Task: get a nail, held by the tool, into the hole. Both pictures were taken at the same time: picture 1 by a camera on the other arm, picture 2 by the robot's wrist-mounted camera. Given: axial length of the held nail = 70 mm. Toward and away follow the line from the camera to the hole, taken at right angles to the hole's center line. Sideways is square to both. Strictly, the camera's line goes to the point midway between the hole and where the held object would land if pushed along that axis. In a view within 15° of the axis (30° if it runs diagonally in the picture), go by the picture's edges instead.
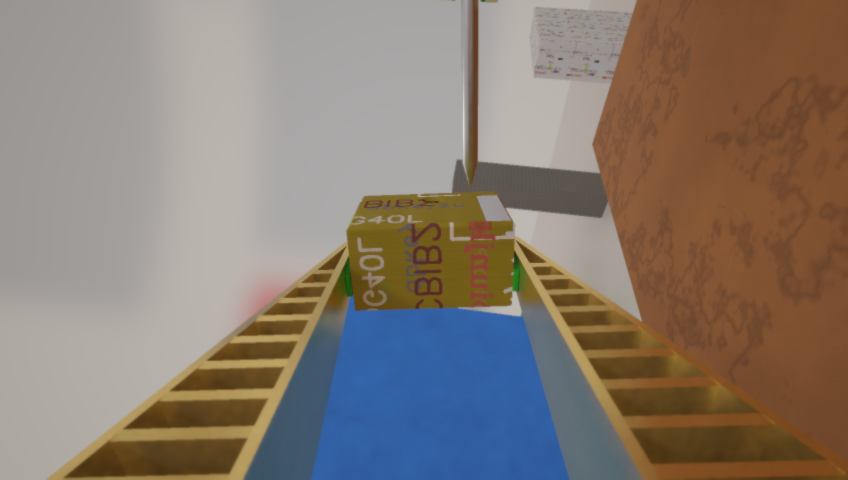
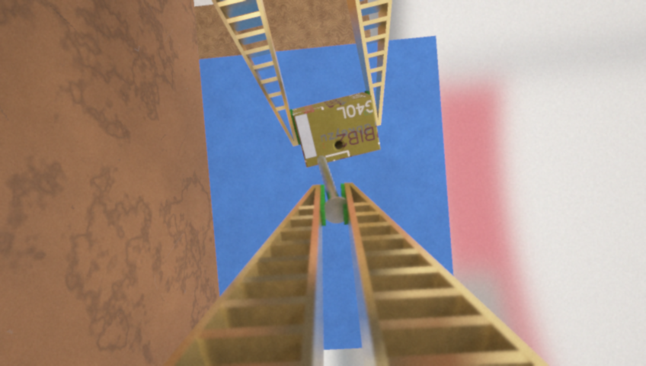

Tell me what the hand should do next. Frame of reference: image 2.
Move the nail 12.0 mm to the right. Then slide it straight in.
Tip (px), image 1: (470, 185)
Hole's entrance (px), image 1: (432, 200)
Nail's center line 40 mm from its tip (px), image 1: (469, 44)
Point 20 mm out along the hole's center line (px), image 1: (430, 133)
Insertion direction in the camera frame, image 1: [0.04, 0.93, 0.37]
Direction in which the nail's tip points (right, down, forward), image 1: [0.04, 0.94, 0.35]
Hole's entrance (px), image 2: (339, 145)
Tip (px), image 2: (320, 156)
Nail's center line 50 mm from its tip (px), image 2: (330, 190)
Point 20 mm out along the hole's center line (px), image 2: (344, 154)
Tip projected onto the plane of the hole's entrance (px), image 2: (319, 154)
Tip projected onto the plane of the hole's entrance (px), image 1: (470, 196)
